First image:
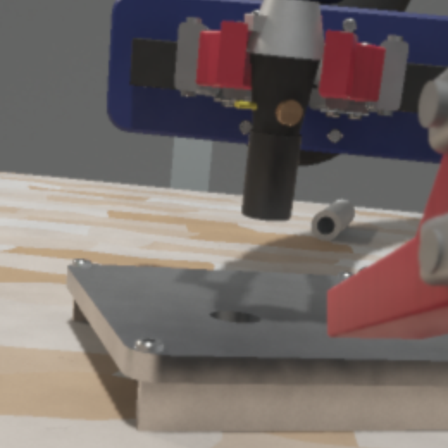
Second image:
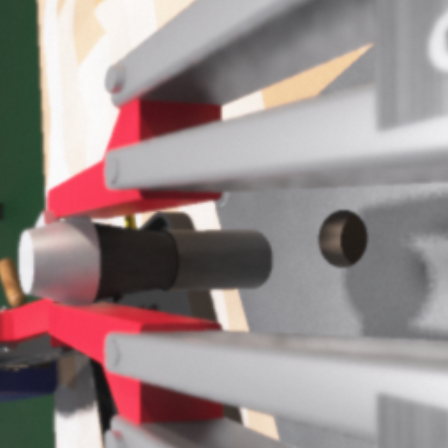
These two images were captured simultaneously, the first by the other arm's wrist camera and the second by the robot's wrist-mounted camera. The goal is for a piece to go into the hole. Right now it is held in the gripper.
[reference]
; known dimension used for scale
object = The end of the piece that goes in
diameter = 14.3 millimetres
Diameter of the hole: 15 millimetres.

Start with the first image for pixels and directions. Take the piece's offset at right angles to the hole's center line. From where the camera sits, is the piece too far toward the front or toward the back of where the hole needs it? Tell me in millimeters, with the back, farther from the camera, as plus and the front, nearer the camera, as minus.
+3.6 mm
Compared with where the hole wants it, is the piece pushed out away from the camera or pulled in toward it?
Pushed out
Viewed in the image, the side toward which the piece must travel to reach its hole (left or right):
Left
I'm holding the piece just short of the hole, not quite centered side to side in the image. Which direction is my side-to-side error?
Rightward.
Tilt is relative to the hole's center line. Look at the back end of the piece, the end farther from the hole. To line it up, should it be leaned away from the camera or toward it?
Away
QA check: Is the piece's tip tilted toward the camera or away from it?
The tip is tilted 4.1° away from the camera.
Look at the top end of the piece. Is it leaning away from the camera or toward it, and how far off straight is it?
Toward the camera, 4.1 degrees
